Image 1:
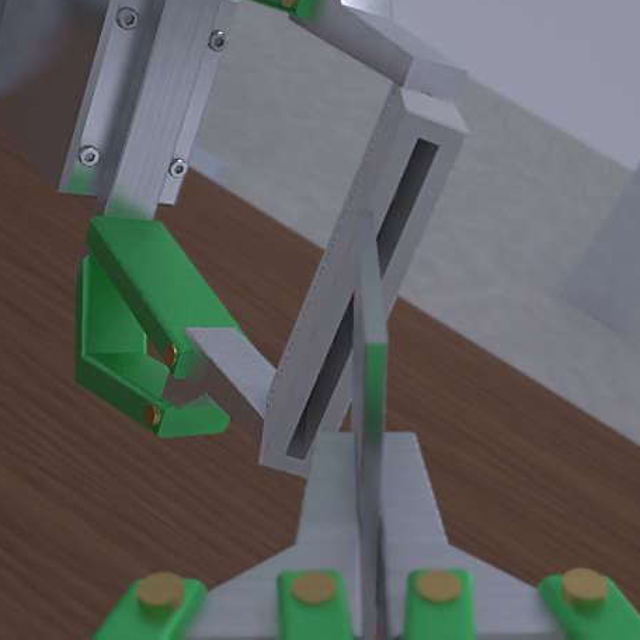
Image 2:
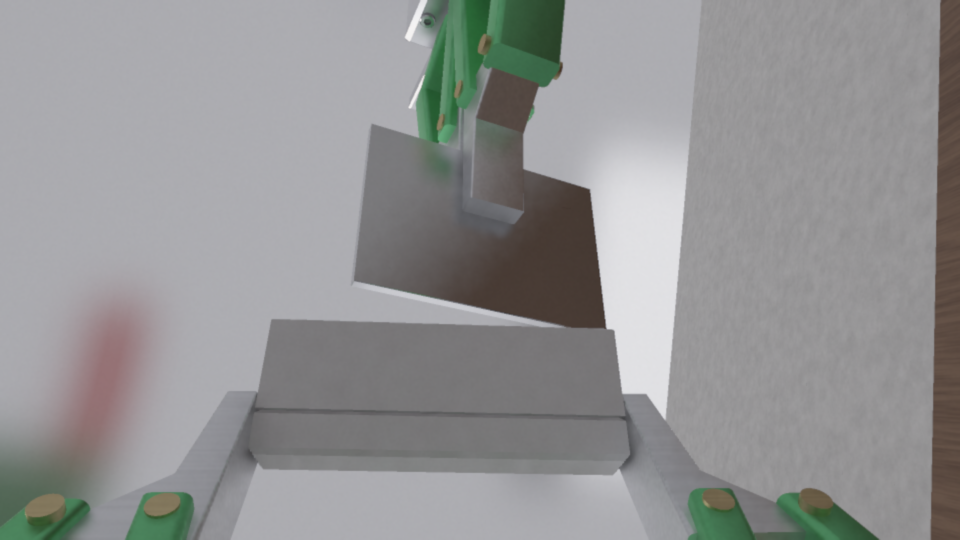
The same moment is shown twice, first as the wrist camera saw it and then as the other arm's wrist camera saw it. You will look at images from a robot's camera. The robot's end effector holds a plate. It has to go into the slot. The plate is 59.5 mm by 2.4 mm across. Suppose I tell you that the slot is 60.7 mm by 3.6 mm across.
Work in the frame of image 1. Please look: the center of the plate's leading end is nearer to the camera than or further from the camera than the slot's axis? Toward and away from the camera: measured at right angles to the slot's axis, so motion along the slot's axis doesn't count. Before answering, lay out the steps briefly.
Image 1: leading end at [359, 384], slot at [357, 309]
Image 2: leading end at [487, 312], slot at [444, 335]
Let g be the gap along the axis, d the offset away from image 1's camera, and s the offset to the right in image 1
s ≈ -0.3 mm
In image 1 it looks 12.1 mm out along the axis: 0.42 g + 0.91 d = 12.1
In image 2 it looks 5.1 mm out along the axis: 0.89 g - 0.19 d - 0.42 s = 5.1
Solving: g = 7.7 mm, d = 9.8 mm
Answer: Further
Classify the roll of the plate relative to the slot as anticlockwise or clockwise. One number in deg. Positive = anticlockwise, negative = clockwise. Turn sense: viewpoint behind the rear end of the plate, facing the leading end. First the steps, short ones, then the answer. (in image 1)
Across its leading end, its midline runs from [351, 384] to [366, 384]
Matched to the slot, that would run from [352, 382] to [366, 387]
So it's rolled about 20° anticlockwise
Answer: 20
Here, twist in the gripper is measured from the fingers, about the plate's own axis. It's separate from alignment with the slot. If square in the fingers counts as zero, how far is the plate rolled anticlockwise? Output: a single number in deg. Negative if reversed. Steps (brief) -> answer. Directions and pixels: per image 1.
Across its leading end, its midline runs from [351, 384] to [366, 384]
Square in the fingers, that would run from [351, 384] to [366, 384]
So it's rolled about 0°
Answer: 0
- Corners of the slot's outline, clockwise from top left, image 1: [418, 137], [439, 145], [304, 460], [284, 454]
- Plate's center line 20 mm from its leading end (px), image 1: [362, 454]
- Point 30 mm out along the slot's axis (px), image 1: [362, 402]
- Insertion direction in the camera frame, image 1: [-0.07, -0.37, 0.92]
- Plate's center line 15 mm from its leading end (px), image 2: [486, 255]
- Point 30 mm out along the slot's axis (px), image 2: [447, 218]
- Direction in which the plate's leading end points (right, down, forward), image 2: [0.00, 0.84, -0.55]
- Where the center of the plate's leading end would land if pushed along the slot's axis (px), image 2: [487, 344]
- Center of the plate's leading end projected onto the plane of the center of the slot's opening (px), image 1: [358, 362]
